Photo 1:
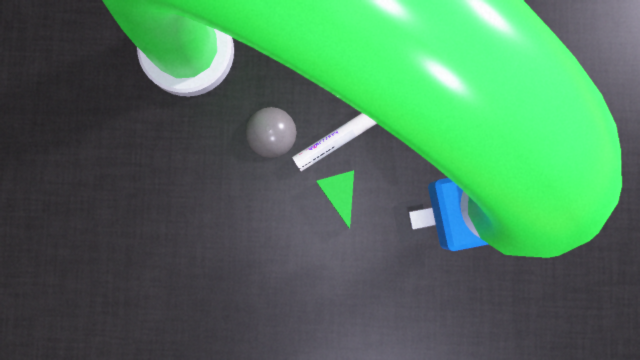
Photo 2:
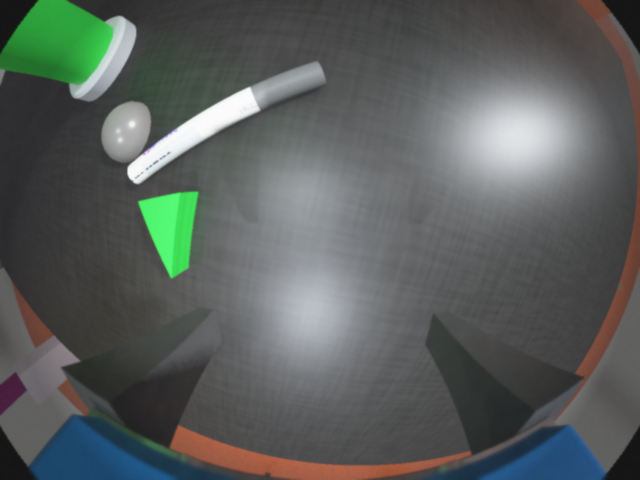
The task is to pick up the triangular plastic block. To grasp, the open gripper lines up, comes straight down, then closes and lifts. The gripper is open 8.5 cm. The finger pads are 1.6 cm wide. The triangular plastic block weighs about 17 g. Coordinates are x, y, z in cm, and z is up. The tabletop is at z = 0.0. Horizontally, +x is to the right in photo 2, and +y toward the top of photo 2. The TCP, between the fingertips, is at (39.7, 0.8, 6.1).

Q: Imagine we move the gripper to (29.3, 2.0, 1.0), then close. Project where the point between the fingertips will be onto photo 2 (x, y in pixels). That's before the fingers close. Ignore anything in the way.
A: (170, 258)

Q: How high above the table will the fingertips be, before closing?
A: 1.0 cm

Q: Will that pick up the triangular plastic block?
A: Yes

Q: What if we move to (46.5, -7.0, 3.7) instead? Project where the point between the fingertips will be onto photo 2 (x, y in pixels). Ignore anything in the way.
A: (422, 395)

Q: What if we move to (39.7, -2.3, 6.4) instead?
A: (322, 390)
